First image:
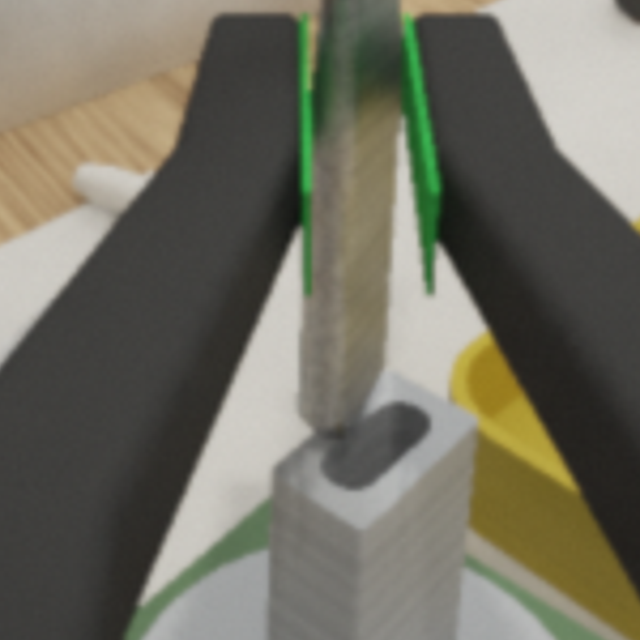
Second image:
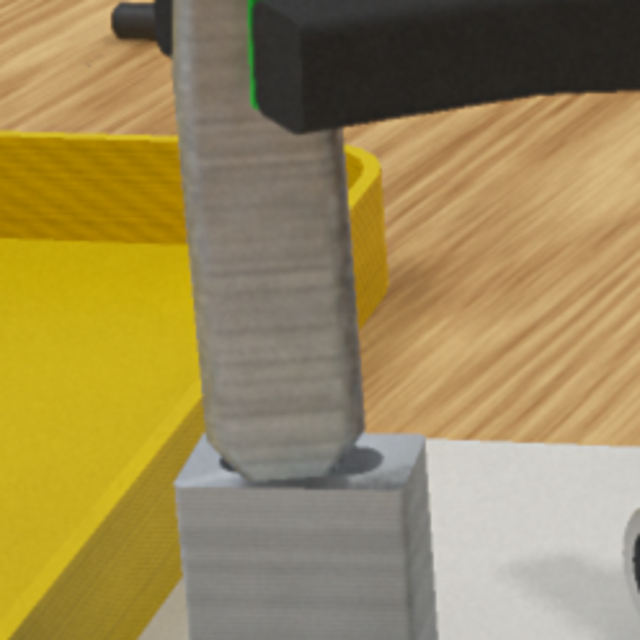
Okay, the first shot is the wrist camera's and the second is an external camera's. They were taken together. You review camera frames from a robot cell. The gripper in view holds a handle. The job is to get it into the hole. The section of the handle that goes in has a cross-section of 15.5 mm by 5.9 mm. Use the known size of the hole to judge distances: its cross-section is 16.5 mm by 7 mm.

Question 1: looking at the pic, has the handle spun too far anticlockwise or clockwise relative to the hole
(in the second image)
anticlockwise

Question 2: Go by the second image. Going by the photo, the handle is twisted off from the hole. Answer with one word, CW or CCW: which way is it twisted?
CCW

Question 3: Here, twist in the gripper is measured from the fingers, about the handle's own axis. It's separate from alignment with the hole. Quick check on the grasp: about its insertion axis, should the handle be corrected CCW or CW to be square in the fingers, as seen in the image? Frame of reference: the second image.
CCW

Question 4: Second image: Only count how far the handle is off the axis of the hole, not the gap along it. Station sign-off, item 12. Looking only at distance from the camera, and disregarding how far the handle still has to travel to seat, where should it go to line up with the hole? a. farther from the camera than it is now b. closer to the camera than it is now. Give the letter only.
a

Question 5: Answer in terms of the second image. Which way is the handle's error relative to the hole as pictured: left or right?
Left

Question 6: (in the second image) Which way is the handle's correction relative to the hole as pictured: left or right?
Right
